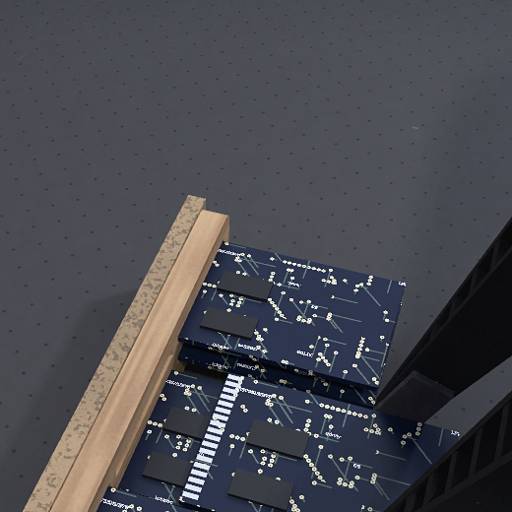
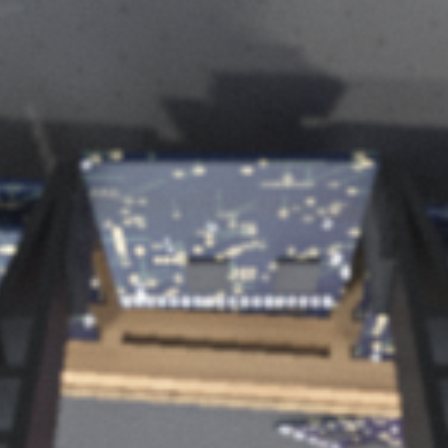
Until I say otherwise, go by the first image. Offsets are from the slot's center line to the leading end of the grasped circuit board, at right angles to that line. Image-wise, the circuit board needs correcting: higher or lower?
Higher
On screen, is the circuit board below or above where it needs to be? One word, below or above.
below
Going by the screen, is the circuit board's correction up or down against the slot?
The correction is up on the screen.
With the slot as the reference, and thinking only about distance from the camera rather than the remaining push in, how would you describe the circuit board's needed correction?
Closer to the camera
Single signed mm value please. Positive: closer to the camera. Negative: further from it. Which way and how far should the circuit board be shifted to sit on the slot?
2.2
